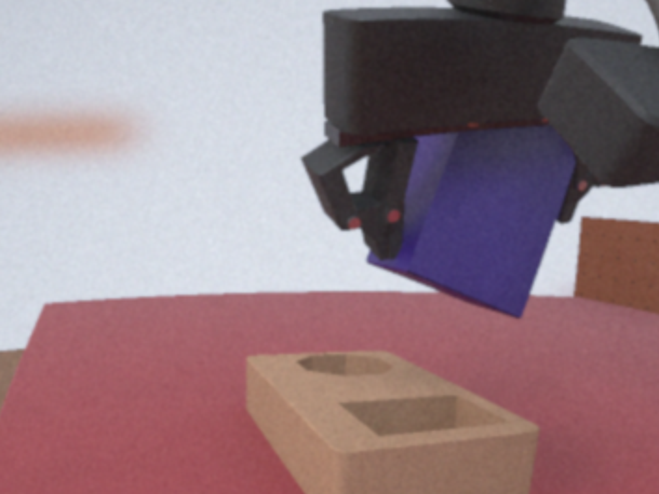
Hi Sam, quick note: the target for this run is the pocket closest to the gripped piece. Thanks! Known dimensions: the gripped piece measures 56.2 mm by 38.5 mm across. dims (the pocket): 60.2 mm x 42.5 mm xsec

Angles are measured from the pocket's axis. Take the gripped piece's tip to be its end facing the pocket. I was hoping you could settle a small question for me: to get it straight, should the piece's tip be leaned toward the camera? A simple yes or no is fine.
No
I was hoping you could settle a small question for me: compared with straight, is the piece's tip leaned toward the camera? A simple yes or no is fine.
Yes
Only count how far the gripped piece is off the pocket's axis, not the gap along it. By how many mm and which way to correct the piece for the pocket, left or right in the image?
4 mm left
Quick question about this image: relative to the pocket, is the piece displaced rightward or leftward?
It's displaced rightward.
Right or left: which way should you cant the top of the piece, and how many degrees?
Left, 15.6 degrees
